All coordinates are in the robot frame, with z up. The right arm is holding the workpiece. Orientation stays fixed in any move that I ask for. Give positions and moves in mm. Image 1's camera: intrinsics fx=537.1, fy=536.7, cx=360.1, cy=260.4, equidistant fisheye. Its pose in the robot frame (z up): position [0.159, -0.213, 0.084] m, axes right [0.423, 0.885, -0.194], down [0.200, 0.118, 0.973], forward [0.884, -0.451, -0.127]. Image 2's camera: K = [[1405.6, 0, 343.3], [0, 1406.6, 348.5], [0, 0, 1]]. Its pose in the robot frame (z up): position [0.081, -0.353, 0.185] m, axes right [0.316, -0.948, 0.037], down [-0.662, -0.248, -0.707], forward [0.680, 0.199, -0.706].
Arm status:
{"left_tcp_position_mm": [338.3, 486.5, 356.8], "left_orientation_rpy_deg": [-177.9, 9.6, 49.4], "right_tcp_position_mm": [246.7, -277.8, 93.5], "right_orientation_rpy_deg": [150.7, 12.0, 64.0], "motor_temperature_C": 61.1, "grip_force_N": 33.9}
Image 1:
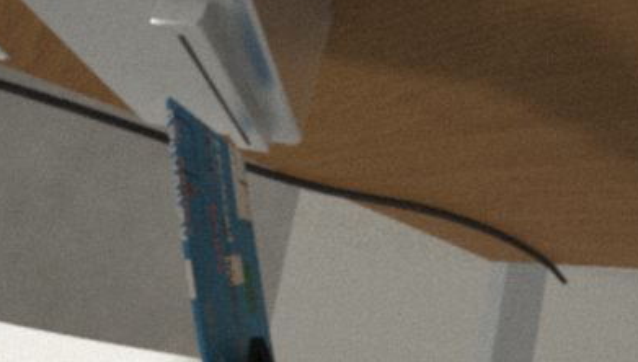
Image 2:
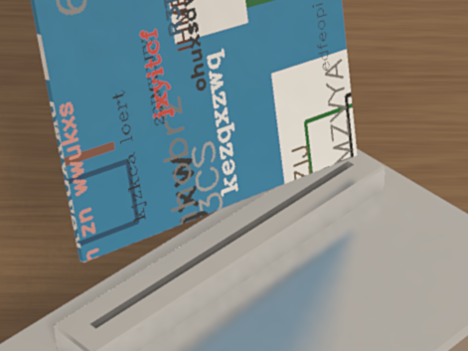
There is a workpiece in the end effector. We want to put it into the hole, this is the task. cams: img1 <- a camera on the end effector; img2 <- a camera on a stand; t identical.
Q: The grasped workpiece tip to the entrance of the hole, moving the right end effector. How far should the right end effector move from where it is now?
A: [0.1, 0.0, -6.8]
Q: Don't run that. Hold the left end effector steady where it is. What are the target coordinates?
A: [338.3, 486.5, 356.8]
